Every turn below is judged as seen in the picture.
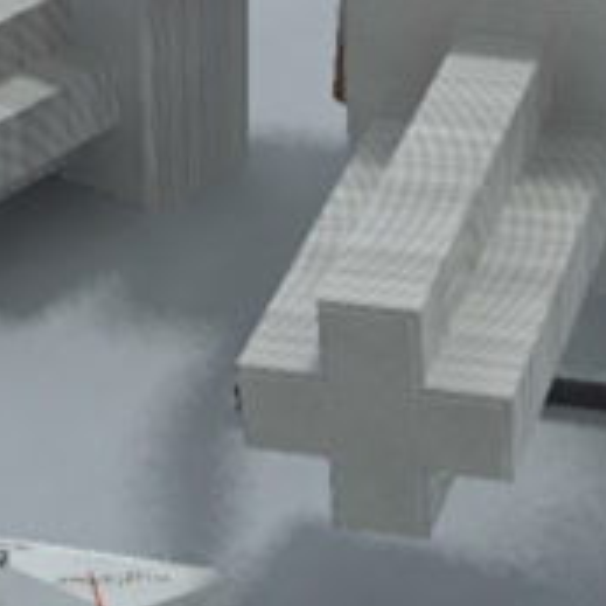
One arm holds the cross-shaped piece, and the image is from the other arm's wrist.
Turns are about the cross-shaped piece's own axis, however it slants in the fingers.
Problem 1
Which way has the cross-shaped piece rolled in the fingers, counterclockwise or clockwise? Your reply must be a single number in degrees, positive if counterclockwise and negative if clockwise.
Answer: 7
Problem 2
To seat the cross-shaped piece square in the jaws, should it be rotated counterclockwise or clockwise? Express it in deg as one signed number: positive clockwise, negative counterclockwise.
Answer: 7
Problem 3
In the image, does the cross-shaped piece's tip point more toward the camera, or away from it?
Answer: Toward
